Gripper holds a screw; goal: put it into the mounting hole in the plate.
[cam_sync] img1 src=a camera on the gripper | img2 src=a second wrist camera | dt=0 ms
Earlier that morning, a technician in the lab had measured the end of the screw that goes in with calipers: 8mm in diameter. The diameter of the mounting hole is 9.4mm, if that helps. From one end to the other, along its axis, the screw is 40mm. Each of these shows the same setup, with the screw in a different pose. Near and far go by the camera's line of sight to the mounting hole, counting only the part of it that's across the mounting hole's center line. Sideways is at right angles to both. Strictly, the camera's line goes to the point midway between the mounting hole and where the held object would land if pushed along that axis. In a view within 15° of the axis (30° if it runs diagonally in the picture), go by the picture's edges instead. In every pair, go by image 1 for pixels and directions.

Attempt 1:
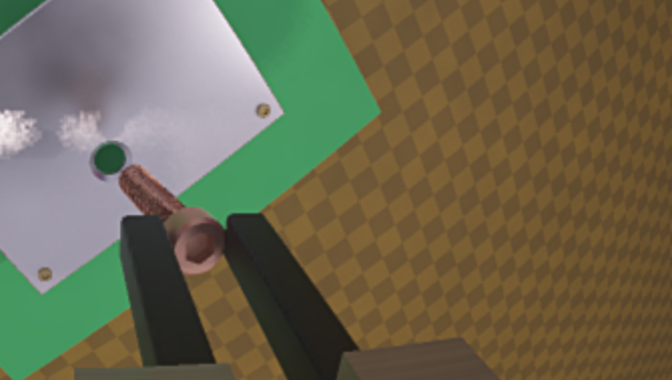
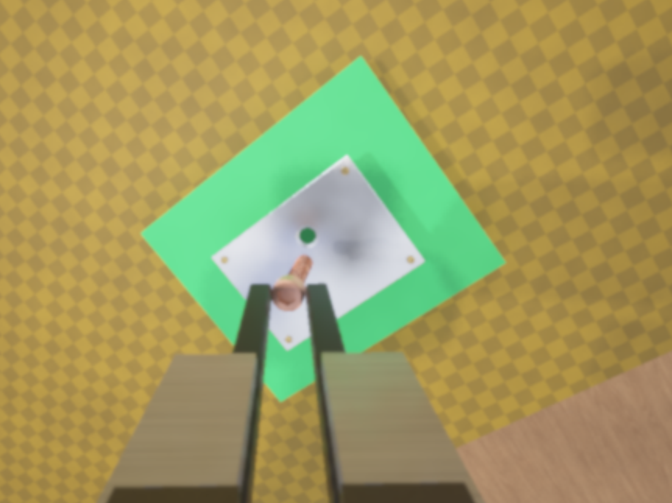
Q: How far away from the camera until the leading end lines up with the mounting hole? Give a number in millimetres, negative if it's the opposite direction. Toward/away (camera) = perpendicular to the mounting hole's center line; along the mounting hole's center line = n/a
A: 4.5
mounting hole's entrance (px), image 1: [111, 161]

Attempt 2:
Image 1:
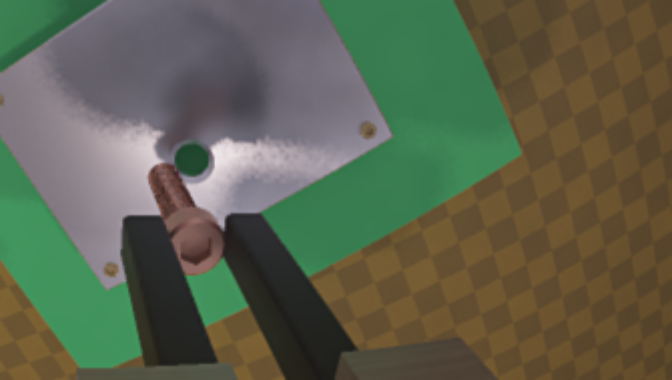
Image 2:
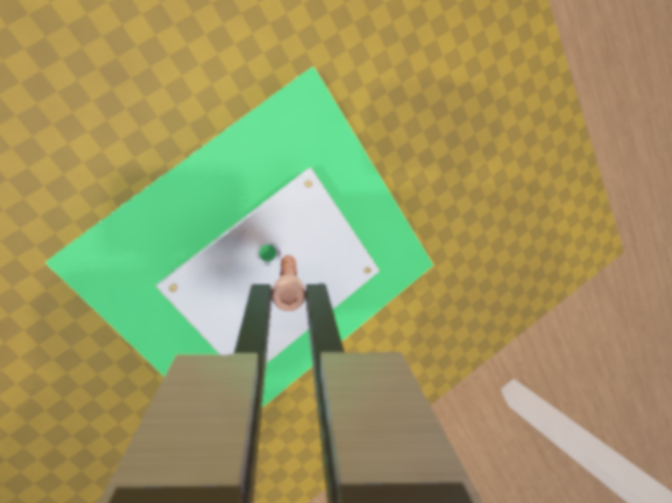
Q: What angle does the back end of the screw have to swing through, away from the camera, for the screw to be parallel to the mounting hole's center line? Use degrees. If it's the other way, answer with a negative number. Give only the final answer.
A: 2
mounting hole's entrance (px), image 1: [191, 162]

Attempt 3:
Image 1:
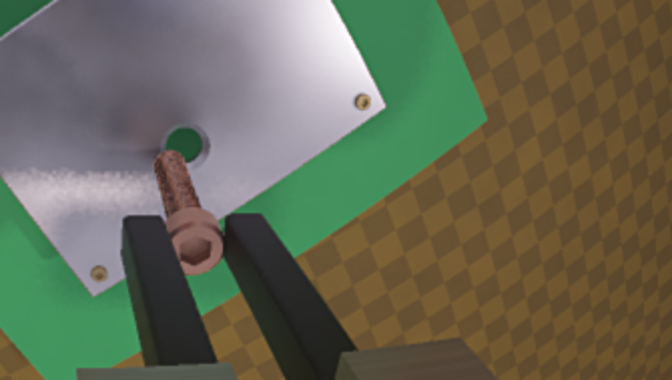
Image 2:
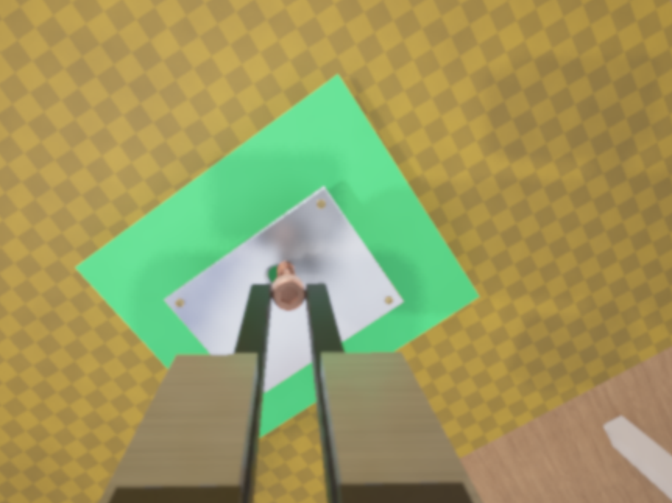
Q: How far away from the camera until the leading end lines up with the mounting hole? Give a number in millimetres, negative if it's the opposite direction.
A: -1.5
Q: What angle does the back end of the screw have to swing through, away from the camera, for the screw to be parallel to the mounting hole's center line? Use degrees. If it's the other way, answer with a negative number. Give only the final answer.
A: -5
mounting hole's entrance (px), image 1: [185, 147]
